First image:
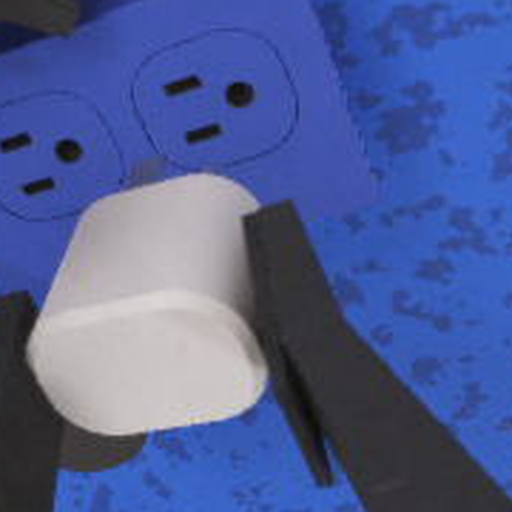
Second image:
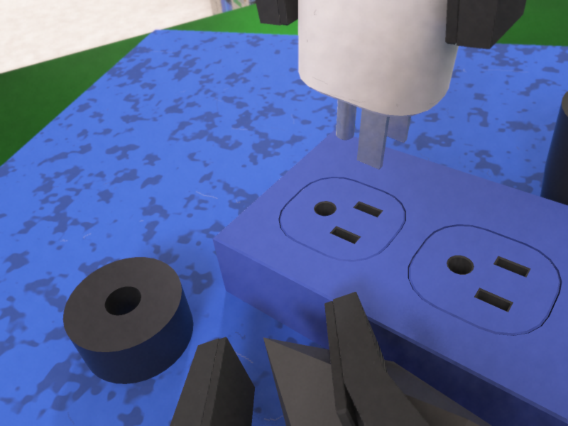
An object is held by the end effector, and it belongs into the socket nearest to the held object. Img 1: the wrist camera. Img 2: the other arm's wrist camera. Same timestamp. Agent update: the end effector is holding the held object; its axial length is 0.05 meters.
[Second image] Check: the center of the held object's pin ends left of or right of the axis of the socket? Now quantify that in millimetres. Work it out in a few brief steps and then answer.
Tip at [364, 143], socket at [341, 215]
Gap along the axis ≈ 26.5 mm
Pushed straight in, it lands at [362, 219]
Its miss has a component of 20.9 px right
Scale that way ≈ 3.45 px/mm
Offset = 20.9 / 3.45 = 6.1 mm
Answer: right, 6.1 mm
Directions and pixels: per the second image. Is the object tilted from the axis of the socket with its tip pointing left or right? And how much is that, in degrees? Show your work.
Tip at [364, 143]
30 mm back along its center line: [376, 32]
If it were straight, that would be at [367, 29]
The difference has a component of 9.4 px right
At about 4.72 px/mm, that's 9.4 / 4.72 = 2.0 mm
Its tail end leans asin(2.0 / 30) = 4° that way, so its tip points left
Answer: left, 4°
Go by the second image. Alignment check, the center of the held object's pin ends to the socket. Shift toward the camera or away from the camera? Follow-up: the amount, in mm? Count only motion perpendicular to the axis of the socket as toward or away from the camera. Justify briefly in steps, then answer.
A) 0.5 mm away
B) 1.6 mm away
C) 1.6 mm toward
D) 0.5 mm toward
The second image: tip at [364, 143], socket at [341, 215]
The first image: tip at [186, 181], socket at [214, 103]
Let g be the gap along the axis, d the offset away from the second image's camera, and s the offset to the right in the second image
s ≈ 6.1 mm
In the second image it looks 18.3 mm out along the axis: 0.73 g + 0.68 d - 0.02 s = 18.3
In the first image it looks -4.9 mm across the axis (right is positive): 0.8 d - 0.6 s = -4.9
Solving: g = 26.7 mm, d = -1.6 mm
Answer: B
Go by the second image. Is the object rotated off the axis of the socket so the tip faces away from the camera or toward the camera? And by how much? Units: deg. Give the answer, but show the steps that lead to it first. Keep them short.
If it were straight, the object would be seen about 55° from end-on
It's seen about 52° from end-on
Its tail end leans 55 - 52 = 3° toward the camera, so its tip points away from the camera
Answer: away, 3°
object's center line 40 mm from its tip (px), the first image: [152, 326]
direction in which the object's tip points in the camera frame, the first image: [0.18, -0.44, 0.88]
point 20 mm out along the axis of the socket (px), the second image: [341, 160]
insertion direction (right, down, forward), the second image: [0.09, 0.74, 0.67]
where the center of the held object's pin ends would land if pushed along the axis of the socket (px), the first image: [192, 118]
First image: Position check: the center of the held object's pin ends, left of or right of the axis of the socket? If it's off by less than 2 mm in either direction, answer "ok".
left
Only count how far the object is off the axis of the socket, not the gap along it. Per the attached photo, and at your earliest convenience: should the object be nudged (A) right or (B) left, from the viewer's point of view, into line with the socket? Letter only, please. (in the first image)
A
